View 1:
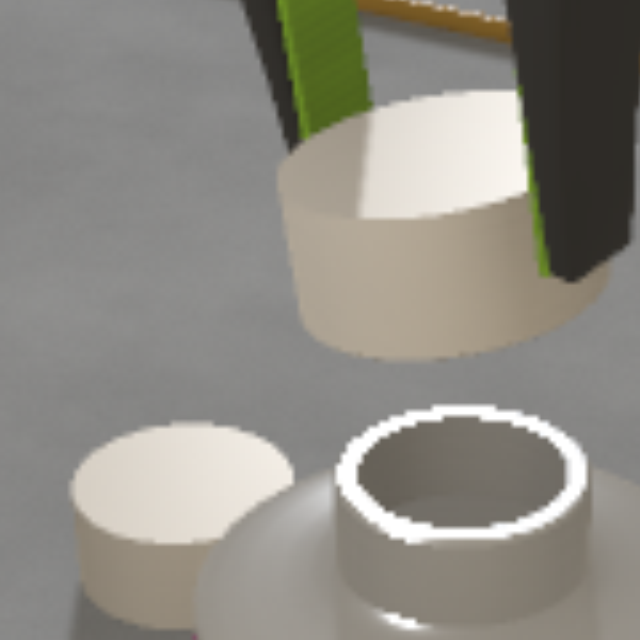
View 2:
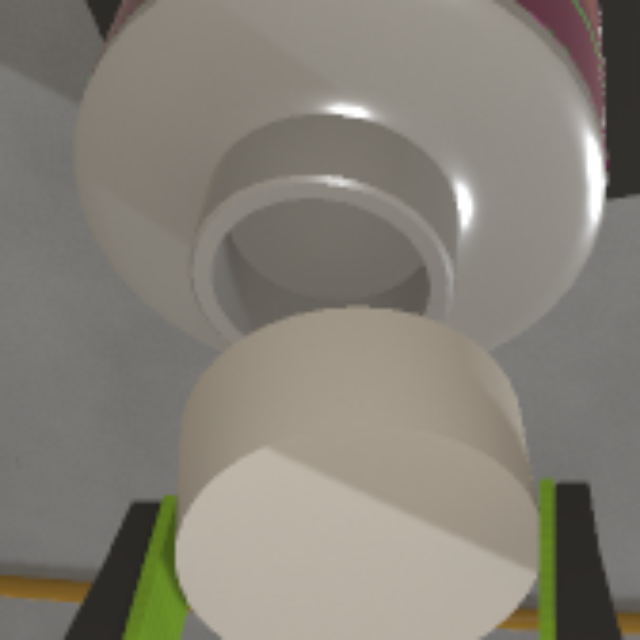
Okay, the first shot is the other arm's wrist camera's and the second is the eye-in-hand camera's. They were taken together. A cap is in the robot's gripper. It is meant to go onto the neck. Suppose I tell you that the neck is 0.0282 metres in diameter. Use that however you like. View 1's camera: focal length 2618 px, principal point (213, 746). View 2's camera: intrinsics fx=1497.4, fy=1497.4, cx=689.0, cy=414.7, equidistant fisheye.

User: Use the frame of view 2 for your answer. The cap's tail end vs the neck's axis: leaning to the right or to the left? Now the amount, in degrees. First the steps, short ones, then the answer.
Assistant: Leading end at (351, 439)
10 mm back along its center line: (356, 515)
If it were straight, that would be at (342, 520)
The difference has a component of 13.7 px to the right
At about 10.85 px/mm, that's 13.7 / 10.85 = 1.3 mm
Its tail end leans asin(1.3 / 10) = 7° that way, so its leading end points to the left
Answer: 7° right
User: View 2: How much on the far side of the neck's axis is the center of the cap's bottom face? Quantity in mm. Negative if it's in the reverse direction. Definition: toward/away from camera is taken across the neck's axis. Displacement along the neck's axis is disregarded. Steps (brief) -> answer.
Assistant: View 2: leading end at (351, 439), neck at (319, 285)
View 1: leading end at (454, 290), neck at (462, 471)
Let g be the gap along the axis, d the offset away from view 2's camera, and s the offset to the right in view 2
s ≈ 5.2 mm
In view 2 it looks 14.1 mm out along the axis: 0.68 g + 0.74 d - 0.02 s = 14.1
In view 1 it looks -1.0 mm across the axis (right is positive): 0.87 d - 0.49 s = -1.0
Solving: g = 19.0 mm, d = 1.8 mm
Answer: 1.8
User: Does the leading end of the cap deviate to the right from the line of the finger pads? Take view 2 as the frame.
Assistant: No
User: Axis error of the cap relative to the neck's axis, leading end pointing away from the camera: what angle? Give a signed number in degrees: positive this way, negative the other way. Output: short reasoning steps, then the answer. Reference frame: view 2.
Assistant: If it were straight, the cap would be seen about 48° from end-on
It's seen about 44° from end-on
Its tail end leans 48 - 44 = 4° nearer to the camera, so its leading end points further from the camera
Answer: 4
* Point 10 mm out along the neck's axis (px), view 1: (463, 391)
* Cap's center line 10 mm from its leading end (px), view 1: (442, 203)
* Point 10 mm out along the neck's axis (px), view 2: (309, 352)
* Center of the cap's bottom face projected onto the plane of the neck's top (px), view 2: (367, 304)
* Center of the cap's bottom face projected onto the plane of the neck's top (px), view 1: (453, 444)
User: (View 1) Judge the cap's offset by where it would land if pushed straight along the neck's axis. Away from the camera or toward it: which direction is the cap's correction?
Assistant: Toward the camera.
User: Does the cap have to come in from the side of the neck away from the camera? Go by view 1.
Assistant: Yes
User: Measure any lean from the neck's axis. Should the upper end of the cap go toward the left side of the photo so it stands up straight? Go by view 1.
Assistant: No
